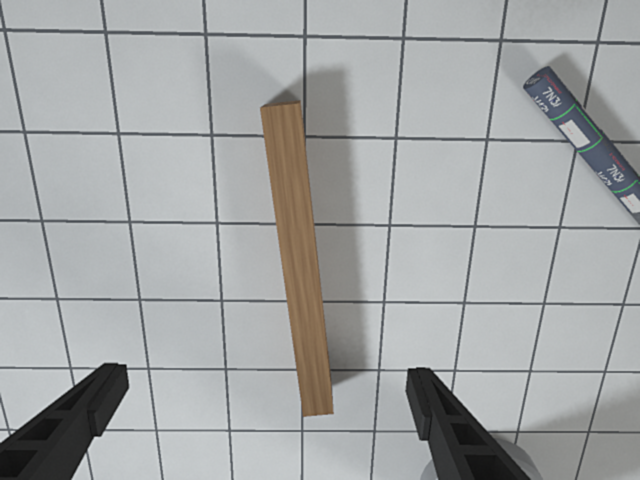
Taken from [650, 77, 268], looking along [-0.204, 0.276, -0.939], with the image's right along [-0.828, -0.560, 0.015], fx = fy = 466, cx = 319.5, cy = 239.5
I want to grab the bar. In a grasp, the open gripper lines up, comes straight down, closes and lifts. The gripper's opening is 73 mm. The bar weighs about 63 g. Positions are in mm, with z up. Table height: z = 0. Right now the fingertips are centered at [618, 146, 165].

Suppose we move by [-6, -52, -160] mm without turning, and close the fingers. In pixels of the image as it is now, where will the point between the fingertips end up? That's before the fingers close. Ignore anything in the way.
[352, 138]

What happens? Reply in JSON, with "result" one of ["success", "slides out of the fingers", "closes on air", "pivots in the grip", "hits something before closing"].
{"result": "hits something before closing"}
